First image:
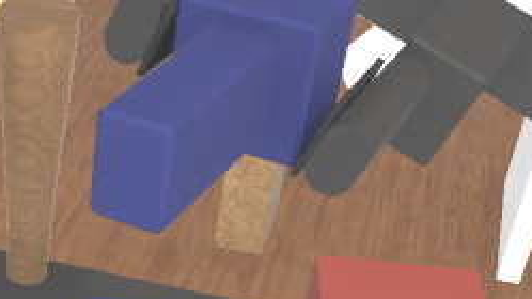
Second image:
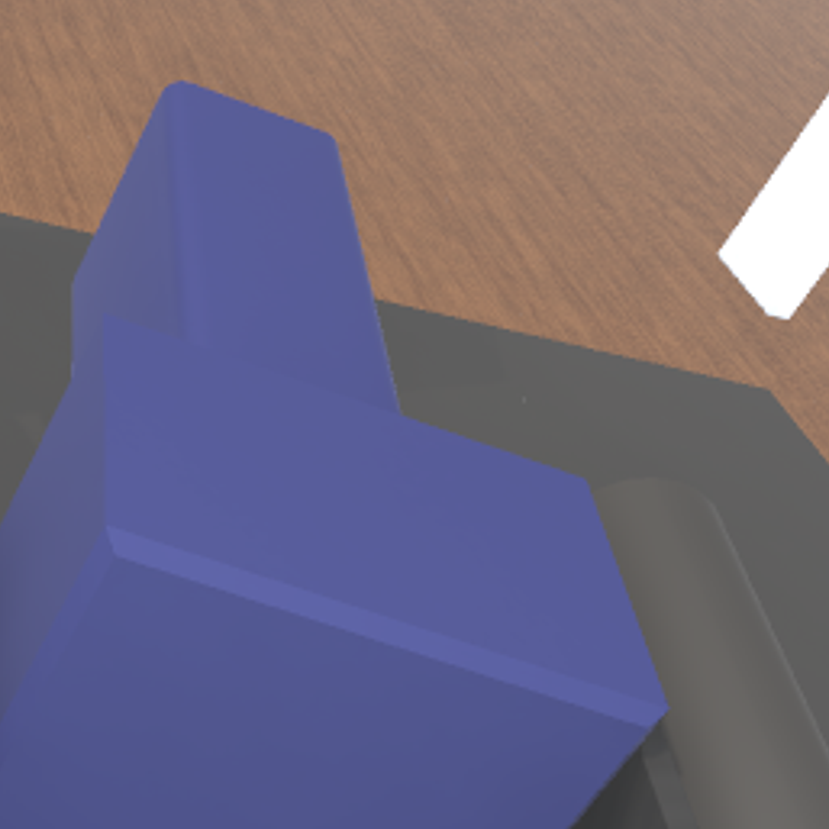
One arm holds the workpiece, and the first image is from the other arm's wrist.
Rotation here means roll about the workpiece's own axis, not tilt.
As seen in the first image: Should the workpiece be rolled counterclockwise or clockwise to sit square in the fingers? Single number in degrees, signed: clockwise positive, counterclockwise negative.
+19.5
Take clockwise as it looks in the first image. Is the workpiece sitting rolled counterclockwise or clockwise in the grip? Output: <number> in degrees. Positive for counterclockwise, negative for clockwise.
+19.5
